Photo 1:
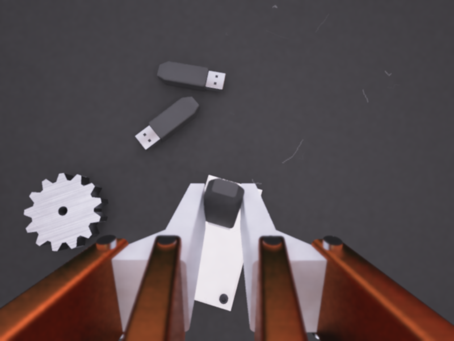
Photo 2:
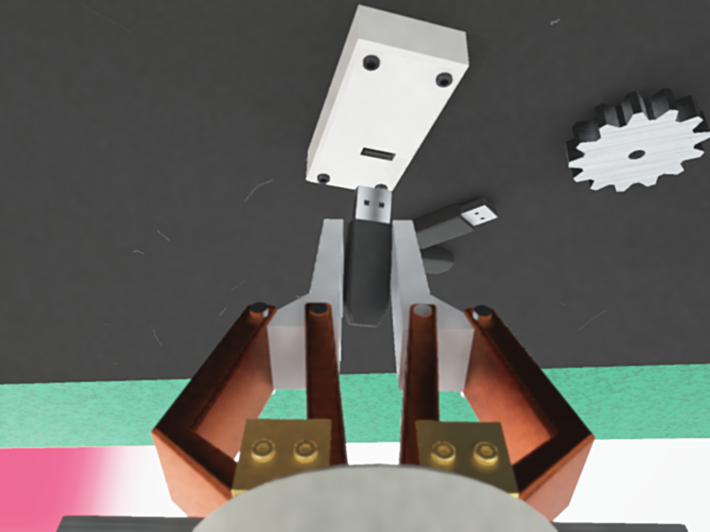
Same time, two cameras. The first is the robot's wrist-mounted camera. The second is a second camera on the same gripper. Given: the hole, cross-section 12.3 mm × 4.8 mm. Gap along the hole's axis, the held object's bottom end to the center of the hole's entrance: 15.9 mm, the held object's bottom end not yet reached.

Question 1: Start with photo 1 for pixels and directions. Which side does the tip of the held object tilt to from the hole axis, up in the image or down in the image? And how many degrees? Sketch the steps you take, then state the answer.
Tip at (219, 223)
30 mm back along its center line: (222, 203)
If it were straight, that would be at (217, 225)
The difference has a component of 22.1 px up in the image
At about 2.48 px/mm, that's 22.1 / 2.48 = 8.9 mm
Its back end leans asin(8.9 / 30) = 17° that way, so its tip points down in the image
Answer: 17° down
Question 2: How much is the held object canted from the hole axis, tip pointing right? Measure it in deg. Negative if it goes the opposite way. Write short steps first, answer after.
Tip at (219, 223)
30 mm back along its center line: (222, 203)
If it were straight, that would be at (217, 225)
The difference has a component of 4.8 px right
At about 2.44 px/mm, that's 4.8 / 2.44 = 2.0 mm
Its back end leans asin(2.0 / 30) = 4° that way, so its tip points left
Answer: -4
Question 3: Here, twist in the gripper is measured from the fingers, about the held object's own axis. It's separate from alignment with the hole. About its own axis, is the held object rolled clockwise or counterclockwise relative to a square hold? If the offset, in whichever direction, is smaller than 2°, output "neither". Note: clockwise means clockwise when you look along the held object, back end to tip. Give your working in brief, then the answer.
Across its tip, its midline runs from (208, 220) to (230, 226)
Square in the fingers, that would run from (208, 223) to (231, 223)
So it's rolled about 15° clockwise
Answer: clockwise
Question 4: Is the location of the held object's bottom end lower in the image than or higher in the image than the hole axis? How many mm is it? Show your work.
Tip at (219, 223), hole at (217, 220)
Gap along the axis ≈ 15.9 mm
Pushed straight in, it lands at (220, 222)
Its miss has a component of 2.3 px down in the image
Scale that way ≈ 1.75 px/mm
Offset = 2.3 / 1.75 = 1.3 mm
Answer: 1.3 mm lower
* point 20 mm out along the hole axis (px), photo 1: (216, 220)
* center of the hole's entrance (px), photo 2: (378, 154)
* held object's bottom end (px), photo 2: (373, 189)
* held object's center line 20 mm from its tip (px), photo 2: (369, 247)
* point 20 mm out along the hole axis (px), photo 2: (378, 201)
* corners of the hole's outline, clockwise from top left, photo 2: (363, 146), (396, 153), (392, 161), (359, 155)
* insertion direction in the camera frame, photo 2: [0.01, -0.89, 0.45]
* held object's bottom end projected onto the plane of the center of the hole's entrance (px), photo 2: (373, 151)
